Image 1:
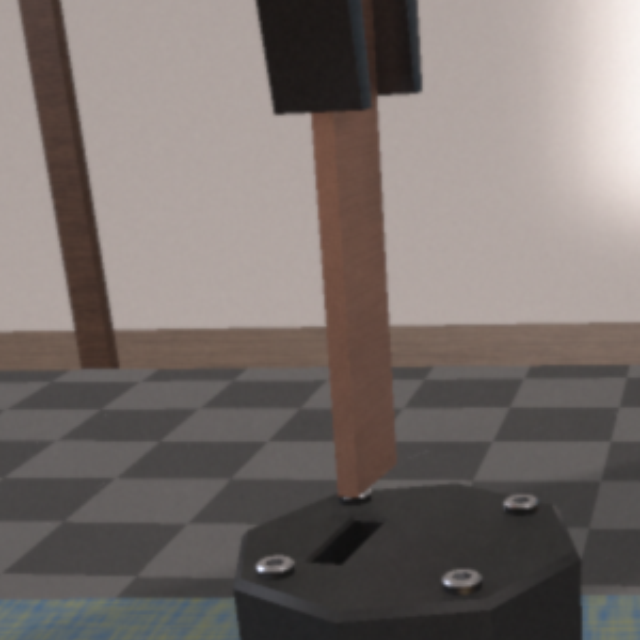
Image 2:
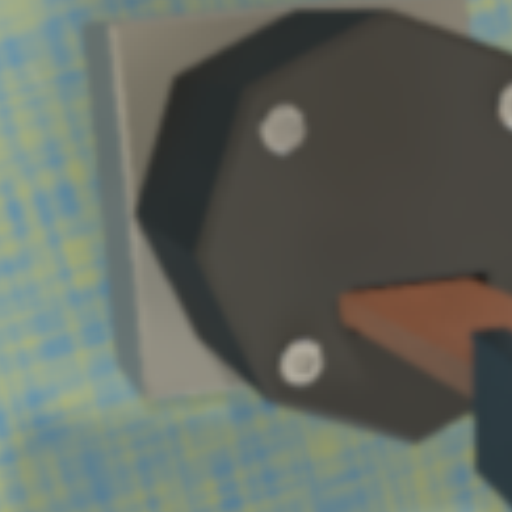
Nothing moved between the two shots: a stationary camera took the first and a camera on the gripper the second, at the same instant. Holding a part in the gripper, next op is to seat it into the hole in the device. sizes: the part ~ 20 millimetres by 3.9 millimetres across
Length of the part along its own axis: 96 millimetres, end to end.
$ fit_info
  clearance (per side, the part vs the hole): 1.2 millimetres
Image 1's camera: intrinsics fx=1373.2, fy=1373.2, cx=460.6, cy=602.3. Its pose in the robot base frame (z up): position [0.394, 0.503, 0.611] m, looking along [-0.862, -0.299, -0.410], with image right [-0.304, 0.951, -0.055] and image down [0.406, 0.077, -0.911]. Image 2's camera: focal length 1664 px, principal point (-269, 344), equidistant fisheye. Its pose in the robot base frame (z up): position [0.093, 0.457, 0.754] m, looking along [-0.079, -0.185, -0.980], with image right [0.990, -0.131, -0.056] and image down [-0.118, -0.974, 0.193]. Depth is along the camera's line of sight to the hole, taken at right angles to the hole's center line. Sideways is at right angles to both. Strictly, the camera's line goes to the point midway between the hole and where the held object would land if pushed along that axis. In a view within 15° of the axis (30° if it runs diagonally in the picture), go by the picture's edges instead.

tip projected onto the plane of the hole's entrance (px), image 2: (384, 288)

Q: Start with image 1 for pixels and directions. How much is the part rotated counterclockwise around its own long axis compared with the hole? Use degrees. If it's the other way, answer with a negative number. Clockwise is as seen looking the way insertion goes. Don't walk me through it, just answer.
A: 0
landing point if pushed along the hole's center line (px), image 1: (372, 528)
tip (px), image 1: (368, 480)
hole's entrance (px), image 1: (347, 539)

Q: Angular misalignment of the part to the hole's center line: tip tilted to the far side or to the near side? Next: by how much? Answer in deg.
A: 0 degrees
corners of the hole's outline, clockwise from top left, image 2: (352, 289), (488, 272), (490, 313), (355, 330)
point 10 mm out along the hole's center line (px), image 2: (446, 313)
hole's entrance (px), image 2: (422, 301)
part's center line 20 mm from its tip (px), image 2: (452, 322)
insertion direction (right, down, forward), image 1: [0.06, 0.91, 0.41]

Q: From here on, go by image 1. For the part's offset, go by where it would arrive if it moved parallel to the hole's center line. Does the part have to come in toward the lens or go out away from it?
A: in

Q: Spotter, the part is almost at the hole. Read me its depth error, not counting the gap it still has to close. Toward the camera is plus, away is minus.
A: -4.5 mm

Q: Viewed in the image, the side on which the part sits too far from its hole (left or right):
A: Right

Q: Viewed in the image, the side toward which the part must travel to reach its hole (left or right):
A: Left
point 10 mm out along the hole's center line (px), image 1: (342, 488)
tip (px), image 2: (405, 299)

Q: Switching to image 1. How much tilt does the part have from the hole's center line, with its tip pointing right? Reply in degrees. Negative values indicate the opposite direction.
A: -1
